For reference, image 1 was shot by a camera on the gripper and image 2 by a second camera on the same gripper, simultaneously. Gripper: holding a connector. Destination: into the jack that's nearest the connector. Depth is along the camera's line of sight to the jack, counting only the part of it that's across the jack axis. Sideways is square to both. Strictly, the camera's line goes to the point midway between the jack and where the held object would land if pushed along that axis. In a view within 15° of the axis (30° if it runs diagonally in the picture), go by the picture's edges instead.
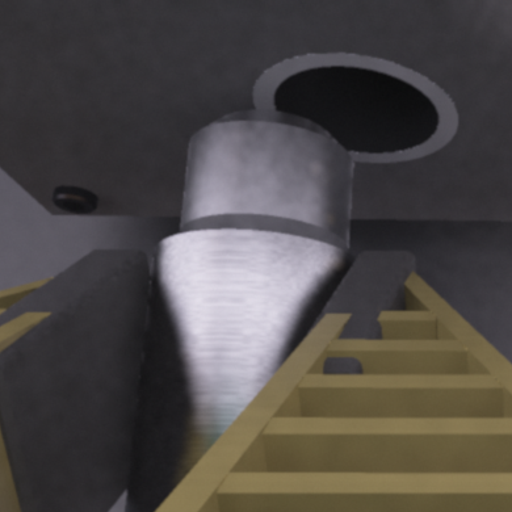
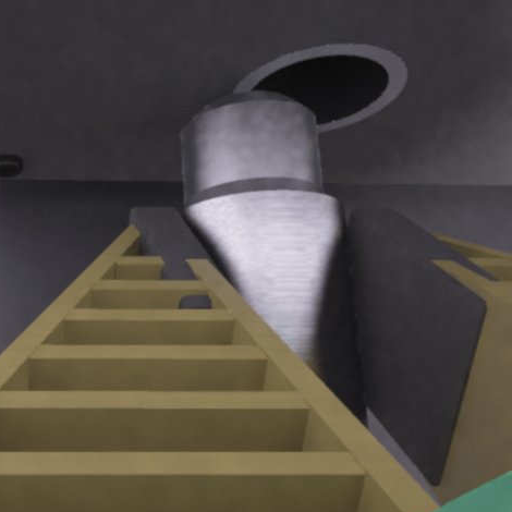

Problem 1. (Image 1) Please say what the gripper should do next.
Tilt the connector's tail end 4.4° closer to the camera, pivoting on its tip. Move the connector 8 mm right and 4 mm closer to the camera. Then slide it straight in.
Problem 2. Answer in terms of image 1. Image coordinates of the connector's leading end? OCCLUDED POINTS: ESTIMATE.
(275, 135)
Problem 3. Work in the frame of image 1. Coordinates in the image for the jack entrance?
(357, 112)
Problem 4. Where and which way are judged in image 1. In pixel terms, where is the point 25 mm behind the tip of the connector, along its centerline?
(255, 374)
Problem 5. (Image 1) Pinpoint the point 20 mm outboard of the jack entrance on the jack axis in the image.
(340, 295)
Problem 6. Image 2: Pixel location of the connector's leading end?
(245, 112)
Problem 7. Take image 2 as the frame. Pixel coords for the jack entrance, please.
(315, 93)
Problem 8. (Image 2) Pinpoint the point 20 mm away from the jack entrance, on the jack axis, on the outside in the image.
(336, 245)
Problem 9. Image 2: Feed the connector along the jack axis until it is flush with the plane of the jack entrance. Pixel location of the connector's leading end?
(243, 97)
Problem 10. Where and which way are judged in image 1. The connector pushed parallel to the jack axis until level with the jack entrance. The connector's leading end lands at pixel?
(277, 118)
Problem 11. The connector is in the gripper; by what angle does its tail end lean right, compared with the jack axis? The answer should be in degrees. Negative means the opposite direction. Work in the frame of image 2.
-1.5
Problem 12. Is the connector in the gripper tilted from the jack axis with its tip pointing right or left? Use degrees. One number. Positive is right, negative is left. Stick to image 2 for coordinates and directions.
+1.5
